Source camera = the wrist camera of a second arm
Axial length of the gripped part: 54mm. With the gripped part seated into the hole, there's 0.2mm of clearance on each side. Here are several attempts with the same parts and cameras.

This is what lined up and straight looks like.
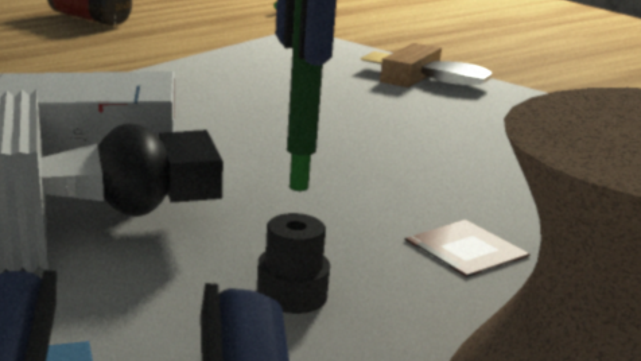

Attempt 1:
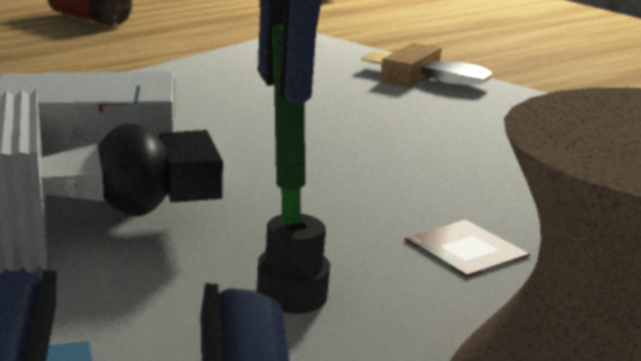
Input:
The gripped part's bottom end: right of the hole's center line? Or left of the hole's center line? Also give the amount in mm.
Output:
1 mm left
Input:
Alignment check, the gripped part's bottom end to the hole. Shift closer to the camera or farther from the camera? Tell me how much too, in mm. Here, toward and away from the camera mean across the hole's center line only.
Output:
0 mm
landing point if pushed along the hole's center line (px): (291, 224)
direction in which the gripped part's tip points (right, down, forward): [0.11, 0.90, 0.43]

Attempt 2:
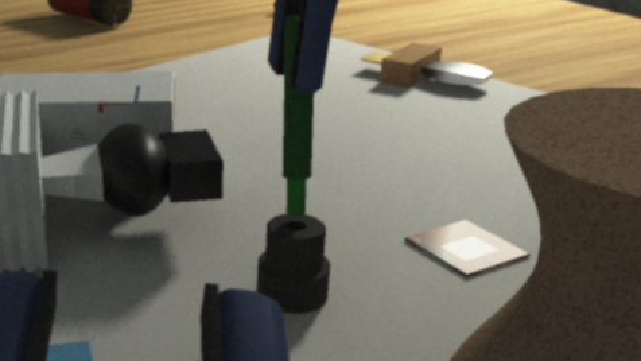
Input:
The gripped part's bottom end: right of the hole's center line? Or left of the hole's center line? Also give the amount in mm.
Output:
0 mm
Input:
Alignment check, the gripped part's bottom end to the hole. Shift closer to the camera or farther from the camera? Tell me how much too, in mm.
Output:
4 mm closer
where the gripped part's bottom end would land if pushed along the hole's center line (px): (295, 219)
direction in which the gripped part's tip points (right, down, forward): [0.06, 0.92, 0.38]

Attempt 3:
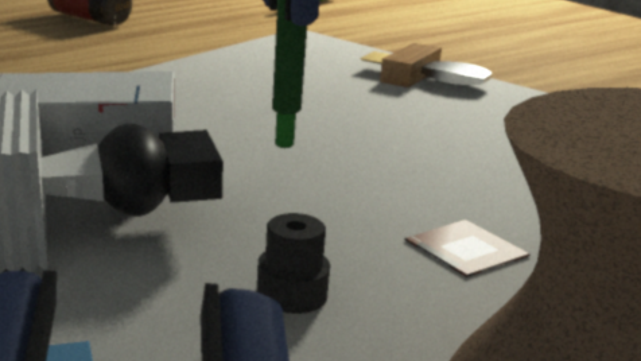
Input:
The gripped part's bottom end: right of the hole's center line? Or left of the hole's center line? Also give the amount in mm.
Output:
5 mm left
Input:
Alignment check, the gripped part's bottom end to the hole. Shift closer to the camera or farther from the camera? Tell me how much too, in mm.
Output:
8 mm closer
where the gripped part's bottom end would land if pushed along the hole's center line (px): (280, 211)
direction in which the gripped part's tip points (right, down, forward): [0.07, 0.83, 0.55]

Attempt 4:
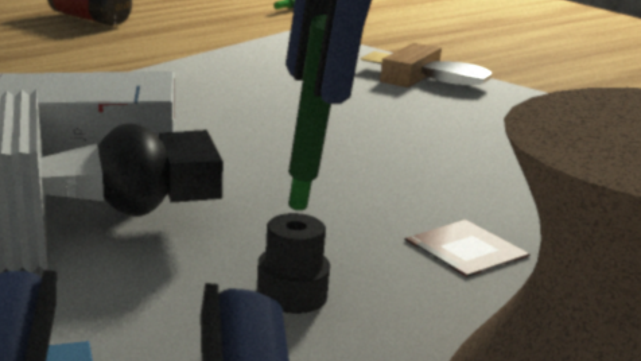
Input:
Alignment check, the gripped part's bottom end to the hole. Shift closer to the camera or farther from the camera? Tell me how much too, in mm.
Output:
2 mm farther
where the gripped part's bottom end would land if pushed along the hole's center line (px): (296, 228)
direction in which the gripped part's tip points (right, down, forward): [0.02, 0.77, 0.63]

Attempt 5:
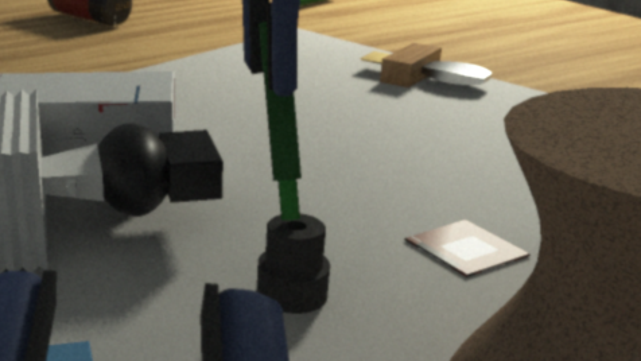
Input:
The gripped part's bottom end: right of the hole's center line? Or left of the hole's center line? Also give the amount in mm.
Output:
2 mm left
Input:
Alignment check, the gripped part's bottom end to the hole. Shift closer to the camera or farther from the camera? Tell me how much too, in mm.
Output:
1 mm closer
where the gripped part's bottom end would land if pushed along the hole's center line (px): (290, 224)
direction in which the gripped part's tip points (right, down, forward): [0.10, 0.99, 0.06]

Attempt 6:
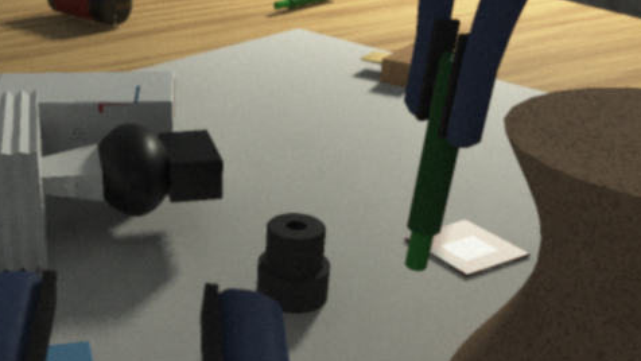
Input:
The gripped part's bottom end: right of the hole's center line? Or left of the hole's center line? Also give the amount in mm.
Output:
31 mm right
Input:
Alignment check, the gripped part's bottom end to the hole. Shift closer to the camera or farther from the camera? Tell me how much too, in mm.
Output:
16 mm farther
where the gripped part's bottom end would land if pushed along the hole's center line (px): (415, 268)
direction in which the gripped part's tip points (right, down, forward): [0.01, 0.87, 0.49]

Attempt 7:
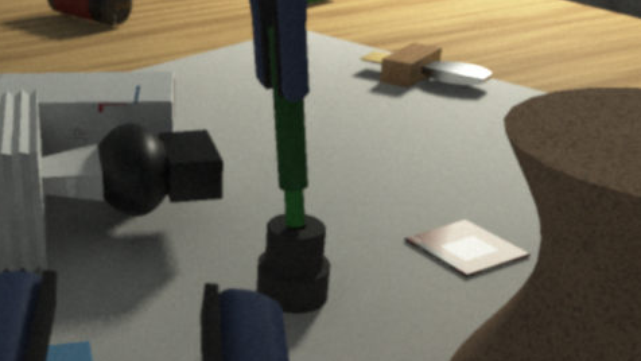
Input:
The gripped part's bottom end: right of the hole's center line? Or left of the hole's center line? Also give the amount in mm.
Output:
0 mm
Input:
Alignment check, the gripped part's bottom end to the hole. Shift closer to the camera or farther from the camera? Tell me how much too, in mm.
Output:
1 mm farther
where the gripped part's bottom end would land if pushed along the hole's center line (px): (295, 228)
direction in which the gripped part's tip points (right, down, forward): [0.14, 0.92, 0.37]
